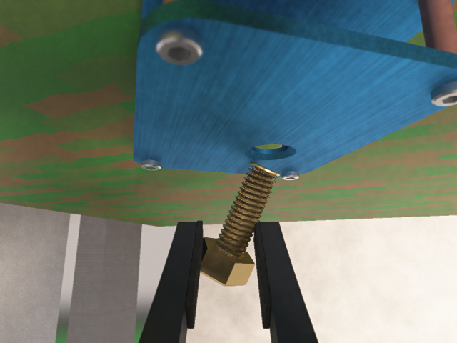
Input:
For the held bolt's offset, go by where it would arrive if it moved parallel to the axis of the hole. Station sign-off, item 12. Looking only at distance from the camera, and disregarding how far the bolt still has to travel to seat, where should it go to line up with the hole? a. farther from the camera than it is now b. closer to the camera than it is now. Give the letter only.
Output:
b
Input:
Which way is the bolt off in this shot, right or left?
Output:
It's off to the left.
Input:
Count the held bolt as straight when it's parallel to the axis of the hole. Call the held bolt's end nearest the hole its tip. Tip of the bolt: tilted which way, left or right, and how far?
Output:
25° to the right
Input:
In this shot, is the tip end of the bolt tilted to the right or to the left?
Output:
It's tilted to the right.
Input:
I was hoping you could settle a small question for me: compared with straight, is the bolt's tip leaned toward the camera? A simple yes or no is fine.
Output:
Yes
